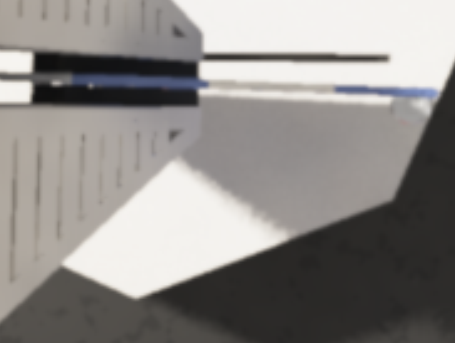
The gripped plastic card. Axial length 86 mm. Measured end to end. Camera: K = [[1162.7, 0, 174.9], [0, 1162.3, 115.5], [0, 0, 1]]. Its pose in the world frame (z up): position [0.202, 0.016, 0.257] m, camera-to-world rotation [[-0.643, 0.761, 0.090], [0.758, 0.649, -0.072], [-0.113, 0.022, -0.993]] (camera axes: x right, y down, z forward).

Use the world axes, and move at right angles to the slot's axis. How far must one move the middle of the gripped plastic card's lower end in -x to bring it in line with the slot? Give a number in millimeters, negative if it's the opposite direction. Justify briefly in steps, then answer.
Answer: Move right ≈ -0.5 mm, along [-0.65, 0.76, 0.00]
Move down in the image ≈ -5.1 mm, along [0.76, 0.65, 0.00]
x: -0.5 × -0.65 + -5.1 × 0.76 = -3.6 mm
Final answer: +3.6
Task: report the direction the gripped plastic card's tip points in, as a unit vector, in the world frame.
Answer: [-0.01, 0.02, -1.00]
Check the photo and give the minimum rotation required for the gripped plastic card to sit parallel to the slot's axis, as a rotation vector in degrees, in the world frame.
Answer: [-1, -1, 0]
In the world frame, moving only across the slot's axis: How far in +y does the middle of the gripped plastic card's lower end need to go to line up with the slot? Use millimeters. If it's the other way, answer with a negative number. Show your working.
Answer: Move right ≈ -0.5 mm, along [-0.65, 0.76, 0.00]
Move down in the image ≈ -5.1 mm, along [0.76, 0.65, 0.00]
y: -0.5 × 0.76 + -5.1 × 0.65 = -3.7 mm
Final answer: -3.7
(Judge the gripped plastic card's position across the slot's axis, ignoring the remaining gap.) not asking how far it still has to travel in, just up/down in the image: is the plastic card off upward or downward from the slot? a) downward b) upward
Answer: a
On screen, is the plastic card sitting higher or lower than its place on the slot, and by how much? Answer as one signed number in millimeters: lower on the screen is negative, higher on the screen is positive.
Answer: -5.1 mm
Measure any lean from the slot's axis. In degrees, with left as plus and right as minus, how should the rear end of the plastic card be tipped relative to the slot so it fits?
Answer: -2°
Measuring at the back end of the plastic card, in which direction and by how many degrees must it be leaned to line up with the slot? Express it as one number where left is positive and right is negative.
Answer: -2°
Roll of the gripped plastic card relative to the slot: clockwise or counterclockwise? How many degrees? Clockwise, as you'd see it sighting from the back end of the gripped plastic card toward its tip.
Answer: clockwise, 2°
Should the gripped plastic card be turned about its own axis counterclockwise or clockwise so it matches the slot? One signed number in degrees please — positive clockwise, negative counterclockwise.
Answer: -2
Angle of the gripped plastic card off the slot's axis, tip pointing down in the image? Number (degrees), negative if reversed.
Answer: 0
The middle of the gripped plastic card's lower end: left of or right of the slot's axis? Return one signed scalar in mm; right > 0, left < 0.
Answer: +0.5
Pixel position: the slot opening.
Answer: [223, 56]
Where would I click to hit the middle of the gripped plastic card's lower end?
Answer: [224, 87]
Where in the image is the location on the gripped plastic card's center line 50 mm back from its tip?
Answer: [183, 84]
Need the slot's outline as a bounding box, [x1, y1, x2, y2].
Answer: [64, 50, 387, 63]
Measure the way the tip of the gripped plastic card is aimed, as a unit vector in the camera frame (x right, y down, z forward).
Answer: [0.14, -0.02, 0.99]
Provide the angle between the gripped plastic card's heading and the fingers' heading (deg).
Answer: 29°
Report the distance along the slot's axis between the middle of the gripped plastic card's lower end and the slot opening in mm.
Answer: Unclear when looking along the axis: roughly 0 to 14 mm. A look from the side would settle it.
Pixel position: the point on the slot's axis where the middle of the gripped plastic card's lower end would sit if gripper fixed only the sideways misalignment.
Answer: [221, 56]
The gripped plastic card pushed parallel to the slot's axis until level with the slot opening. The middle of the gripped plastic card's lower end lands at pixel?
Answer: [226, 87]
